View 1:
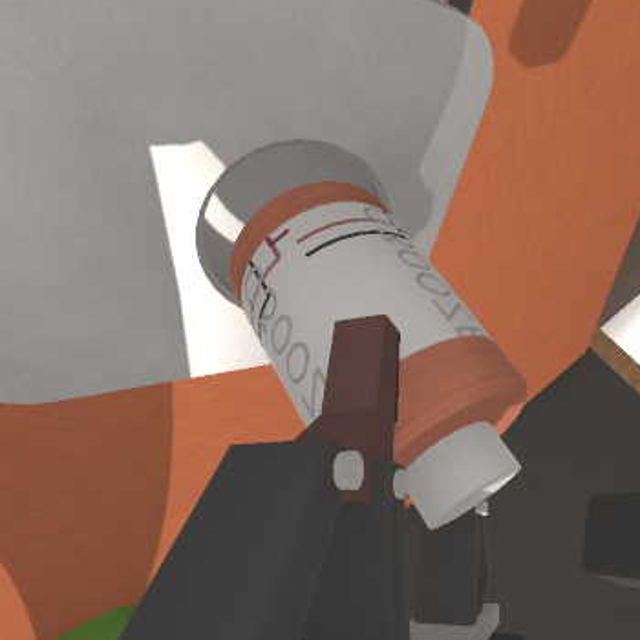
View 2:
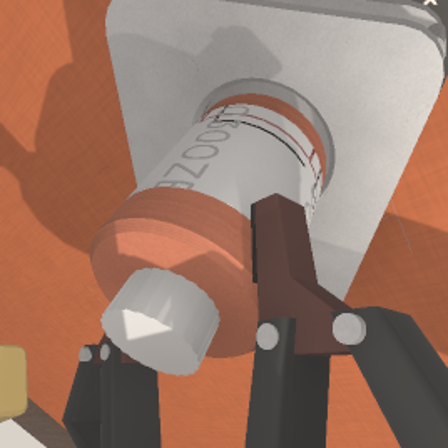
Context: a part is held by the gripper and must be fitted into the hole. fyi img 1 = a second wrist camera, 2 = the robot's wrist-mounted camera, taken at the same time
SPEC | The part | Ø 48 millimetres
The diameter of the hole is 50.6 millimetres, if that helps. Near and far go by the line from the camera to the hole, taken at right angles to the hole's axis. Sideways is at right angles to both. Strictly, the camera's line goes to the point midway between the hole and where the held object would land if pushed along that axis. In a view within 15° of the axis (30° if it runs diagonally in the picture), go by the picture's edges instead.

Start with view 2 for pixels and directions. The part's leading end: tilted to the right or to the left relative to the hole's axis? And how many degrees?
Left, 1 deg
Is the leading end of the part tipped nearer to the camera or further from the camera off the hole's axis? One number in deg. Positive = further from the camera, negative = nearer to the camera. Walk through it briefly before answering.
If it were straight, the part would be seen about 37° from end-on
It's seen about 34° from end-on
Its tail end leans 37 - 34 = 3° nearer to the camera, so its leading end points further from the camera
Answer: 3
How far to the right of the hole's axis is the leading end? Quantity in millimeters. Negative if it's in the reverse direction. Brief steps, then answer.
Leading end at [257, 161], hole at [258, 155]
Gap along the axis ≈ 5.4 mm
Pushed straight in, it lands at [262, 153]
Its miss has a component of 2.2 px to the right
Scale that way ≈ 2.76 px/mm
Offset = 2.2 / 2.76 = 0.8 mm
Answer: 0.8
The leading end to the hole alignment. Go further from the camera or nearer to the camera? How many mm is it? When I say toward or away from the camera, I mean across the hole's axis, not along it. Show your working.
View 2: leading end at [257, 161], hole at [258, 155]
View 1: leading end at [317, 260], hole at [305, 244]
Let g be the gap along the axis, d the offset away from view 2's camera, and s the offset to the right in view 2
s ≈ 0.8 mm
In view 2 it looks 1.6 mm out along the axis: 0.59 g + 0.8 d = 1.6
In view 1 it looks 5.1 mm out along the axis: 0.64 g - 0.64 d + 0.42 s = 5.1
Solving: g = 5.4 mm, d = -2.0 mm
Answer: Further, 2.0 mm
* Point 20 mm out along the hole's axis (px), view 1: [334, 291]
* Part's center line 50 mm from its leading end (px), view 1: [407, 396]
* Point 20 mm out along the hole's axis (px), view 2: [238, 187]
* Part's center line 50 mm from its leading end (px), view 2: [201, 255]
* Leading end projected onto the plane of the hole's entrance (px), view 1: [309, 249]
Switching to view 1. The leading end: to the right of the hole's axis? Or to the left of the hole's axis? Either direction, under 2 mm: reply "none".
none
